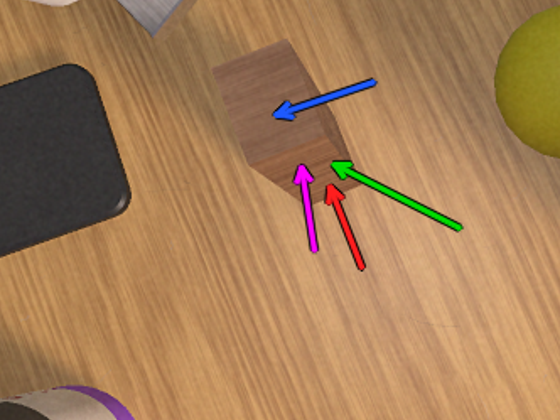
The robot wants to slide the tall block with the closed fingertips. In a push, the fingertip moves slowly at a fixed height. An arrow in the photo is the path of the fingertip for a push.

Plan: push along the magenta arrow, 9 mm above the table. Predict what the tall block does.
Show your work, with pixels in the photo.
The push goes from (314, 249) to (301, 167).
In the photo, it goes mostly up.
The center of mass is at (299, 136). Projected to the push's height, it's at (317, 157).
The push's line passes left of the center of mass.
Pushing up, left of the center of mass, turns it clockwise.
Answer: It slides, and turns clockwise by about 30° (seen from above).
